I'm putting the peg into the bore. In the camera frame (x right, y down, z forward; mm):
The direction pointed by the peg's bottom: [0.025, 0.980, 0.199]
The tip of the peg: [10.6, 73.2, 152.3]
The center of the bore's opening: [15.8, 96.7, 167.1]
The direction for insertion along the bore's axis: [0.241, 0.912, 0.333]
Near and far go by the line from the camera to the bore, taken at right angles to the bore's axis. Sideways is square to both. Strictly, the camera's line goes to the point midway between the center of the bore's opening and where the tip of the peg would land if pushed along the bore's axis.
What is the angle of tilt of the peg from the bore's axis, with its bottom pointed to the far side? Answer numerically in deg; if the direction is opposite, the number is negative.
-7
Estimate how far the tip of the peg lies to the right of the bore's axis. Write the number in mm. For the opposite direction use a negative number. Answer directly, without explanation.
1
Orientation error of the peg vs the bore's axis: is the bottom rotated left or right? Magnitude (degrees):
Left, 14°
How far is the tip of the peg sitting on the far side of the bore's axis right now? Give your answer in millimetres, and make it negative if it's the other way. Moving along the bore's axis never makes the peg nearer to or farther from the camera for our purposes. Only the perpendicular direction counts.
-6
